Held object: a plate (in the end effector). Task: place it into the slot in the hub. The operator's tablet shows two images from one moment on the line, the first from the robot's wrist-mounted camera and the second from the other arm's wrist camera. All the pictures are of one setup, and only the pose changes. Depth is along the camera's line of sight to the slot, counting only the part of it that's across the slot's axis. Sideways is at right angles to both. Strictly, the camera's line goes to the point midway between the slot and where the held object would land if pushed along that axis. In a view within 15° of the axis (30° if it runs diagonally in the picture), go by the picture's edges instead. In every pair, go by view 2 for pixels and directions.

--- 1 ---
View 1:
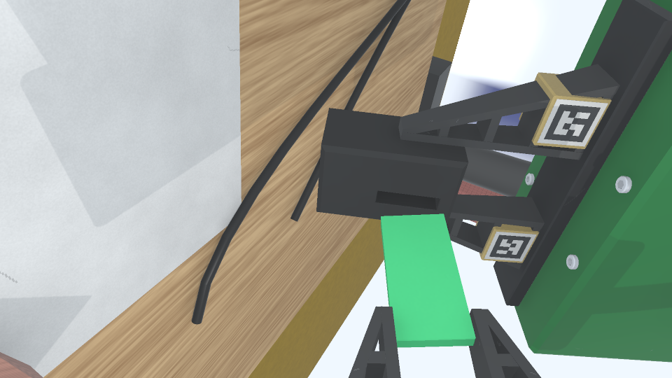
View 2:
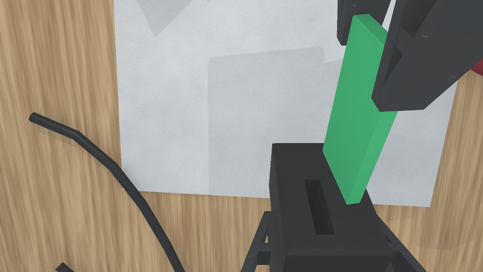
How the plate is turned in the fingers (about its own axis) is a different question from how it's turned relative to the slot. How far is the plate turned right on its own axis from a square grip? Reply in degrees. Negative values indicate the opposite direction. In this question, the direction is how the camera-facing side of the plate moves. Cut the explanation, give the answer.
5
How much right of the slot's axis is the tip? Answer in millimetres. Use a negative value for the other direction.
3.6
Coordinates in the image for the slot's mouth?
(318, 204)

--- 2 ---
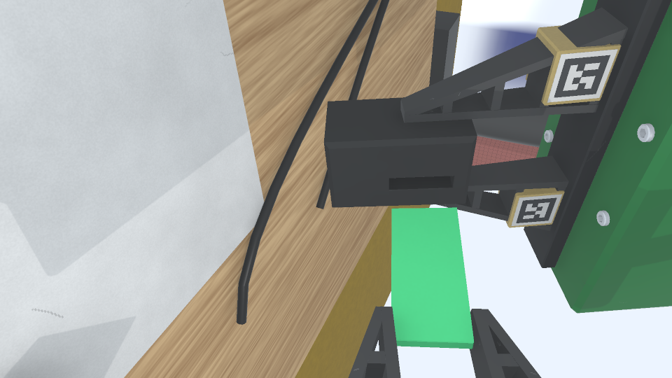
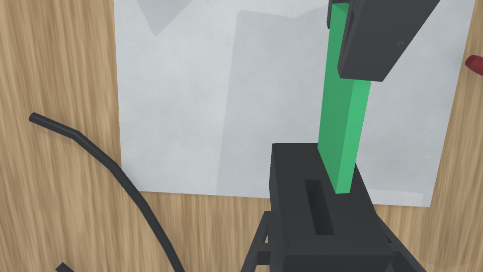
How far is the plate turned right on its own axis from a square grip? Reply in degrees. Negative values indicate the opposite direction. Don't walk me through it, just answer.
9
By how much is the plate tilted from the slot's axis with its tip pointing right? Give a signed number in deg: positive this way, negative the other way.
4
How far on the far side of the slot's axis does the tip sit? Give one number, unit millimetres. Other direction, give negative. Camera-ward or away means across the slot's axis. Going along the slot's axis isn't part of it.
1.3
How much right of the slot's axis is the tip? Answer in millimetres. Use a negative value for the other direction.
1.3
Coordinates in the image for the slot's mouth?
(318, 204)

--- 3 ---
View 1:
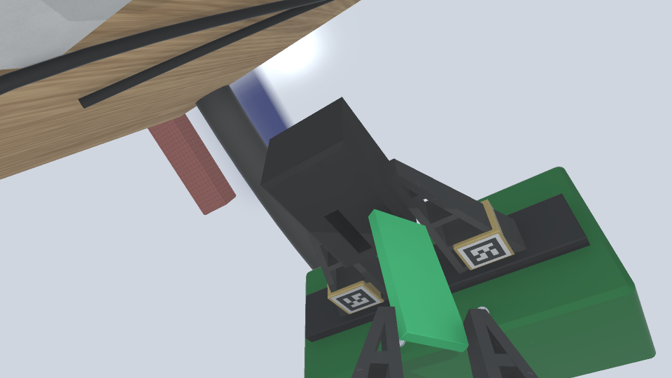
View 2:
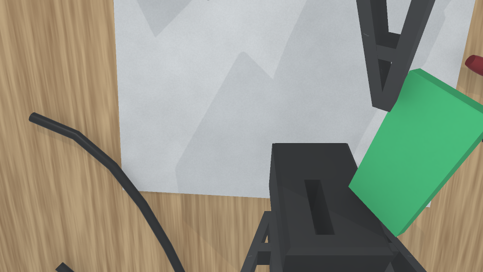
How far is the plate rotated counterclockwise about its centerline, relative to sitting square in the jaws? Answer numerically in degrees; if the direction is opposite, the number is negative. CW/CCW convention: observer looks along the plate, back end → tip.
-26
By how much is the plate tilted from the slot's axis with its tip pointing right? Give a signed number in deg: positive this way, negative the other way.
-7
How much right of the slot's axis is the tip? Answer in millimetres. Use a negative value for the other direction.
14.9
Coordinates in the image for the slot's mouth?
(318, 204)

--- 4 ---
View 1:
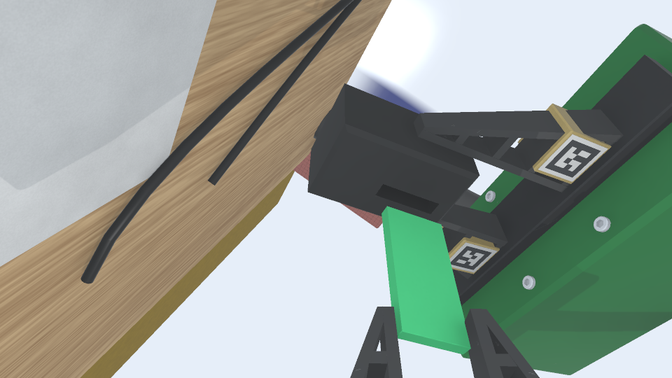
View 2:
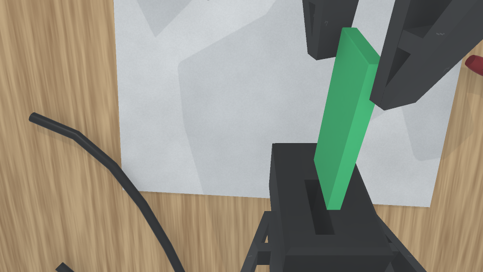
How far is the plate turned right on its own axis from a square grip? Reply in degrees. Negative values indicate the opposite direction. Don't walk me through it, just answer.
-22
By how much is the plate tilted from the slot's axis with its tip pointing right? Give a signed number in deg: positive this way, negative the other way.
-1
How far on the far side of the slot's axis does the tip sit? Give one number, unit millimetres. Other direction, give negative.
0.5
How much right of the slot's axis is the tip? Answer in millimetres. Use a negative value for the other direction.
0.6
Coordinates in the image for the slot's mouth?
(318, 204)

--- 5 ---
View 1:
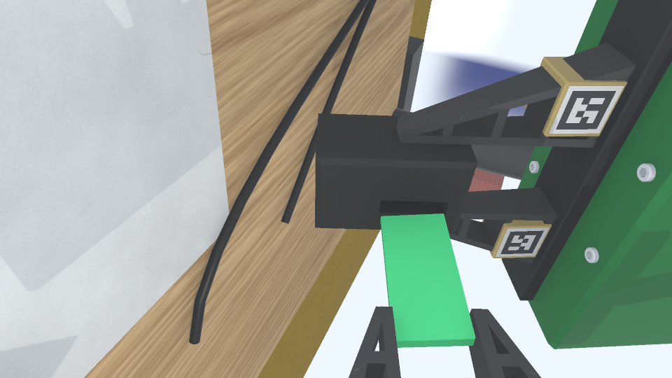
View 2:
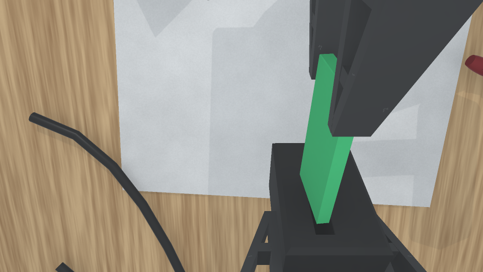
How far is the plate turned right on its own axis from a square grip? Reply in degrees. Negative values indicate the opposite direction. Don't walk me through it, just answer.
6
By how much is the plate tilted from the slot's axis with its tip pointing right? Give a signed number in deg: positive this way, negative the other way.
0
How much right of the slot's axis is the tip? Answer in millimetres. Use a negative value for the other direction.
-1.9
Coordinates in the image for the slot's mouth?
(318, 204)
